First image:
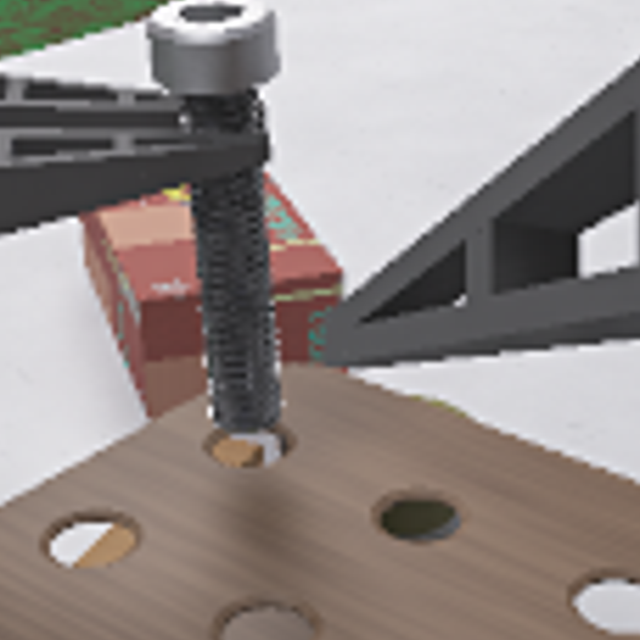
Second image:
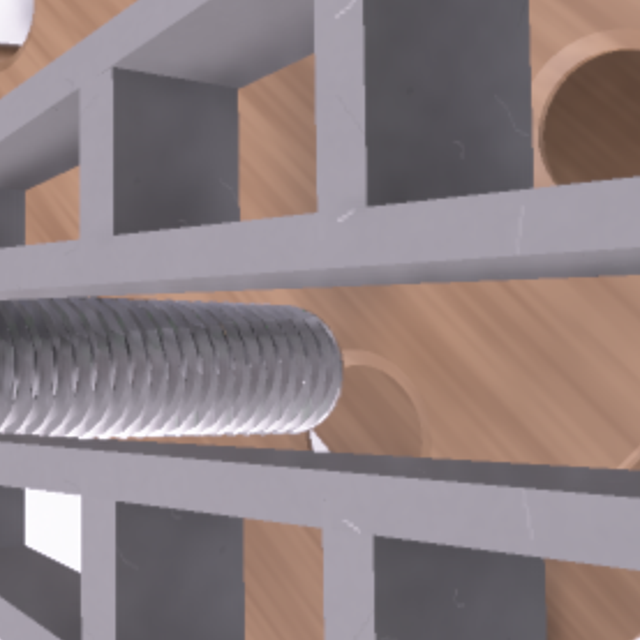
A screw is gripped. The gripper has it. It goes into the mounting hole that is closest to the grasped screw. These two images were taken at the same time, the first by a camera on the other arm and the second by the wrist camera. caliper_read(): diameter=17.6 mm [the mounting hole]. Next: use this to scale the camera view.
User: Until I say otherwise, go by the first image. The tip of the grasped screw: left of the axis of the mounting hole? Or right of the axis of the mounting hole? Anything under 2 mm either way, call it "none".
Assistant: none

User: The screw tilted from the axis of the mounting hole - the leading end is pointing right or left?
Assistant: Right

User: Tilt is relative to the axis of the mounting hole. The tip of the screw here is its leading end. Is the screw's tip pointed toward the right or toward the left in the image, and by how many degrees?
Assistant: Toward the right, 2°

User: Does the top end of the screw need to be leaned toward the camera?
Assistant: No

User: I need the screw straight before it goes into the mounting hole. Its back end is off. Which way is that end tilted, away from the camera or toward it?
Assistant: Toward the camera.

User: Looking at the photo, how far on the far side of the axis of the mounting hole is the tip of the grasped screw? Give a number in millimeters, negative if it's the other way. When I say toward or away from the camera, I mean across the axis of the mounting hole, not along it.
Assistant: -8.7

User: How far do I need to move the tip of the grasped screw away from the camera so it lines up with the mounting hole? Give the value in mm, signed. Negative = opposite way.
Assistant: +8.7
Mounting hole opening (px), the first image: (250, 443)
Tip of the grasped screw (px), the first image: (247, 417)
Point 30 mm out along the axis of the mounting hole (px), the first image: (243, 327)
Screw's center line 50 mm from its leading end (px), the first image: (228, 212)
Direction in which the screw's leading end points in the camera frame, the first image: [0.03, 0.85, 0.53]
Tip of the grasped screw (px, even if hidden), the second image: (293, 369)
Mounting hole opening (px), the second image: (356, 434)
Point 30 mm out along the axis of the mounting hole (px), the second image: (189, 449)
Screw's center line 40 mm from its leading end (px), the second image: (53, 367)
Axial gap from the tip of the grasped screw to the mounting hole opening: 12.0 mm
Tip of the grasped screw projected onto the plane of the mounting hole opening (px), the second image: (356, 365)
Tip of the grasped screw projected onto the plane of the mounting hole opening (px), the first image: (249, 462)

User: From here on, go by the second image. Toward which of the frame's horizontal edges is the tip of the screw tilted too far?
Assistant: Toward the bottom edge

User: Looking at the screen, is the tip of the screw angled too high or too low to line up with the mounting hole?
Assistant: Too low
